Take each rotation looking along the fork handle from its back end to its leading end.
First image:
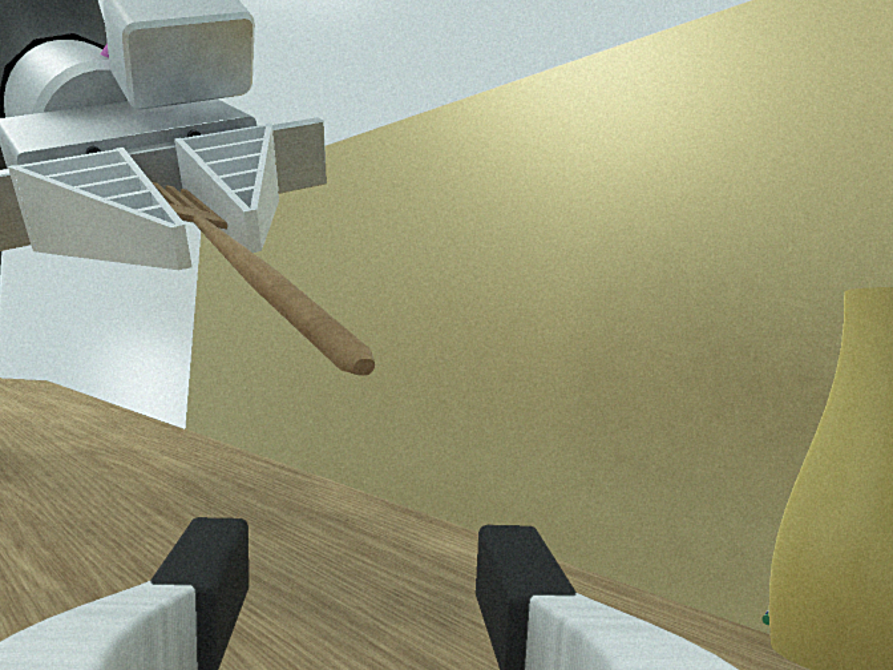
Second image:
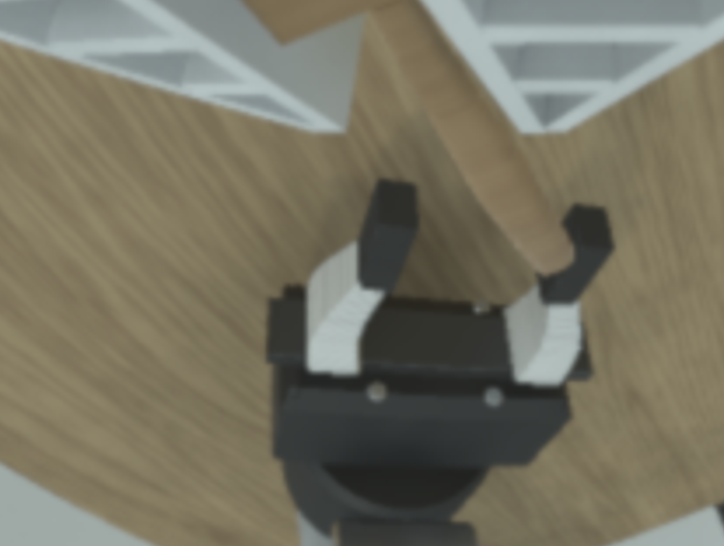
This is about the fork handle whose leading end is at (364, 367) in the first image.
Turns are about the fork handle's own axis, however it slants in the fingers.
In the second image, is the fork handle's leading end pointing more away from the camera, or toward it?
away

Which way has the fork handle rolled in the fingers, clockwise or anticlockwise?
anticlockwise

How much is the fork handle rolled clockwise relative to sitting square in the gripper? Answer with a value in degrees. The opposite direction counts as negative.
-23
